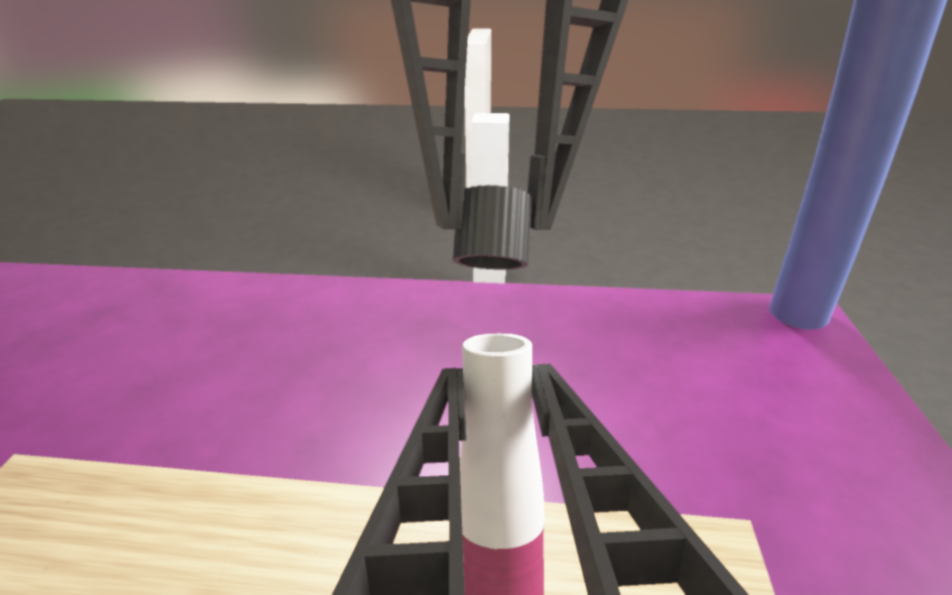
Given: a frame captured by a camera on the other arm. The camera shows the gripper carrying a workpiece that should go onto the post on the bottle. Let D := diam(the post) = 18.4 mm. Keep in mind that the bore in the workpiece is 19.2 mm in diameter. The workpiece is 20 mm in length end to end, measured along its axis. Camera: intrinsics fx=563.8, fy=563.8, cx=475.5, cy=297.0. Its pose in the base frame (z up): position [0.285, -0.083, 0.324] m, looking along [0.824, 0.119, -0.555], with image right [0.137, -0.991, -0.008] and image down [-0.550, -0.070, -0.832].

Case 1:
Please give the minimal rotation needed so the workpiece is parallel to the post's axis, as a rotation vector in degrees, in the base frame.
[-2, -21, 2]

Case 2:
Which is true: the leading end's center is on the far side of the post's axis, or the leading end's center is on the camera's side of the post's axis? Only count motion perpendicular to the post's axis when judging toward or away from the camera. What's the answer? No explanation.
Far side

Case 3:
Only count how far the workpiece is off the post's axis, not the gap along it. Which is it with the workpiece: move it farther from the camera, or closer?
Move it closer to the camera, 23.8 mm.

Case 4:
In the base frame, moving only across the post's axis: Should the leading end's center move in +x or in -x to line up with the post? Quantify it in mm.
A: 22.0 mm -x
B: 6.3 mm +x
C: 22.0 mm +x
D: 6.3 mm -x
A

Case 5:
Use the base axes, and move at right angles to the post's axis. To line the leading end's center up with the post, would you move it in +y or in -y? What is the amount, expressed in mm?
3.8 mm -y

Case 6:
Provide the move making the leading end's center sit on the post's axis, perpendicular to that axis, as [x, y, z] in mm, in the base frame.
[-22.0, -3.8, 8.4]

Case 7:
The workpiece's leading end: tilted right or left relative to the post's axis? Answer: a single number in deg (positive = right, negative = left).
-5

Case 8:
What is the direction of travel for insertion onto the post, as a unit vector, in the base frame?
[-0.34, -0.07, -0.94]

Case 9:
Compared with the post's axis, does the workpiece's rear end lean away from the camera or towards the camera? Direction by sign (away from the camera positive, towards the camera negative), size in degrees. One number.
21

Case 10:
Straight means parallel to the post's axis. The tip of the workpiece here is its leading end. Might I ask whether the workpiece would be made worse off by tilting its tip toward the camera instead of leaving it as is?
Yes

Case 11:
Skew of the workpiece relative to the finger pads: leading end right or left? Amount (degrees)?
8° left

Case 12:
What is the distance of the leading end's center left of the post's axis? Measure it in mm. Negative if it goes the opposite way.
1.2

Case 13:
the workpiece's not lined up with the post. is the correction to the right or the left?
to the right

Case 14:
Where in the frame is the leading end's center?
(490, 262)

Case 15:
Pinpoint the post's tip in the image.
(496, 343)

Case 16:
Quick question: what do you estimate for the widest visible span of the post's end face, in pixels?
69

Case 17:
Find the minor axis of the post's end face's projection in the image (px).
21

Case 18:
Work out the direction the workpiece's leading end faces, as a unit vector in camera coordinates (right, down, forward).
[-0.06, 0.99, -0.14]

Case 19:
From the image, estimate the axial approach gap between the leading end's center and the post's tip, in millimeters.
17.7

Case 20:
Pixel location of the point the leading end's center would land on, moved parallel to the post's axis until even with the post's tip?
(491, 319)

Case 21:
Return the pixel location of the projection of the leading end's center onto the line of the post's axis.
(495, 278)
